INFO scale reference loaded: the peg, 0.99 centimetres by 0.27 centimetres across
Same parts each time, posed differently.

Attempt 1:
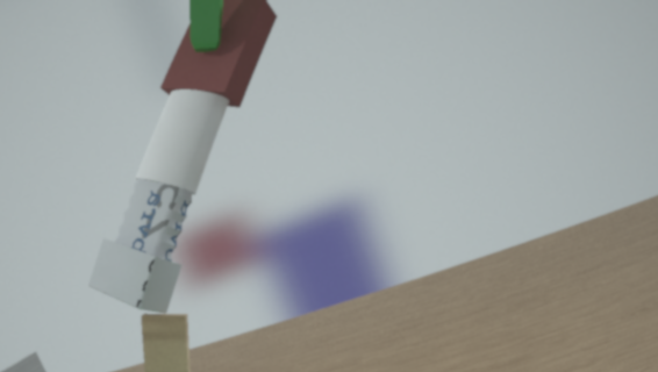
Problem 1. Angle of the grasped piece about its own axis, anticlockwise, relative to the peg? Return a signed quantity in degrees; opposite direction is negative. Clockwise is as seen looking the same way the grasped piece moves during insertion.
-25
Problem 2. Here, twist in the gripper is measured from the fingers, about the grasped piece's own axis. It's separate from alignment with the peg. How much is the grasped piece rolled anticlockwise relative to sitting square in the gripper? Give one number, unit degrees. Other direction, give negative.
-27
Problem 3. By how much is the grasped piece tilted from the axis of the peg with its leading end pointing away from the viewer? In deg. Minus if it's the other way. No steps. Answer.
-2

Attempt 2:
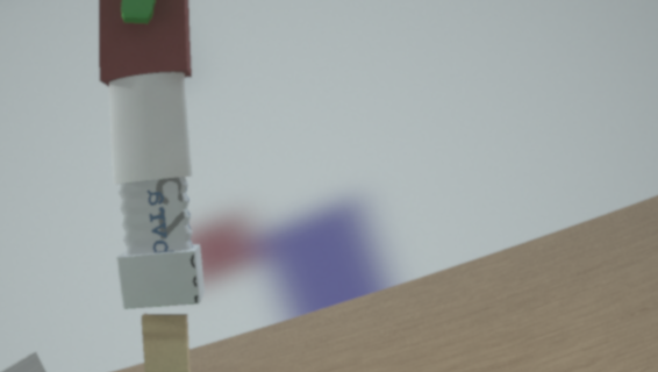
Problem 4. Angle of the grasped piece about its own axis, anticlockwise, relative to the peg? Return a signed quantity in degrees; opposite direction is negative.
+2
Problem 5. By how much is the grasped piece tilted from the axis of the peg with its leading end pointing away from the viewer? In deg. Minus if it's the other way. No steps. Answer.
+5

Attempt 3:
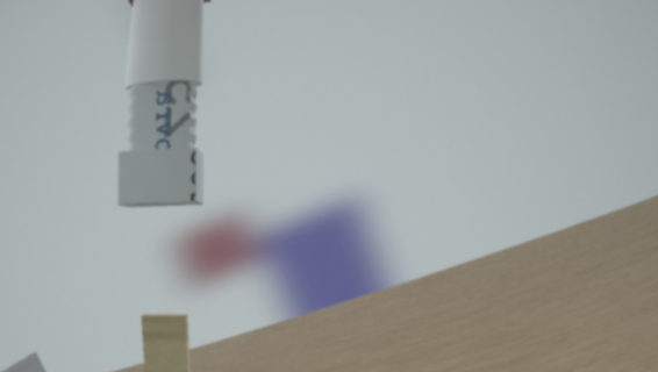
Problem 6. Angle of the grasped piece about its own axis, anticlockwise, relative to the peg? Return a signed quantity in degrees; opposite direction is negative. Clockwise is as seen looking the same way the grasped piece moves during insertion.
0
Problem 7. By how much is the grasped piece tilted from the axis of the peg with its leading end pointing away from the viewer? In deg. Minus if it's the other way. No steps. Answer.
0
